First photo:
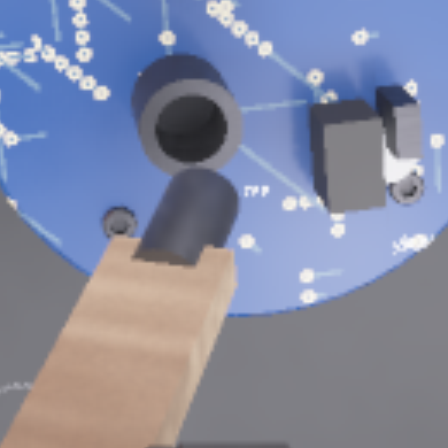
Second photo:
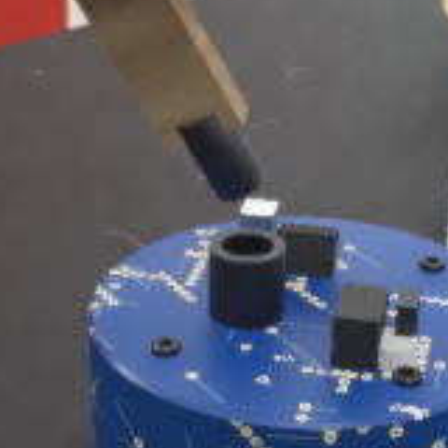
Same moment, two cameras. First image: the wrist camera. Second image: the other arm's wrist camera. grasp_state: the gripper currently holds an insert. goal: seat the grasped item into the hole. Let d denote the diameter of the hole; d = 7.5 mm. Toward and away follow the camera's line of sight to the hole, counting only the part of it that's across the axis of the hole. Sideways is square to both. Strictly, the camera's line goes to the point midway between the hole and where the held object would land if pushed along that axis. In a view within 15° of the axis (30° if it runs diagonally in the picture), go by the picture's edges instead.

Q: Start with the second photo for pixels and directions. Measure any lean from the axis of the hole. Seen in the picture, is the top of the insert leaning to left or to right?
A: left

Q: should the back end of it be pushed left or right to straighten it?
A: right

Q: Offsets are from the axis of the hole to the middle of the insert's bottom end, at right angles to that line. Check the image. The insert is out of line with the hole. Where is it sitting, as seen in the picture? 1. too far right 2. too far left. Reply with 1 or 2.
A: 2

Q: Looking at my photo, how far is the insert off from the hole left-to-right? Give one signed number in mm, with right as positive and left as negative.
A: -1.1 mm

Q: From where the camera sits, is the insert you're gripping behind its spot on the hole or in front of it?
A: In front

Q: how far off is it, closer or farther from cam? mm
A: closer, 3.2 mm

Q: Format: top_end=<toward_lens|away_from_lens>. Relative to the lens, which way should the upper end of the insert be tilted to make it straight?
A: top_end=away_from_lens
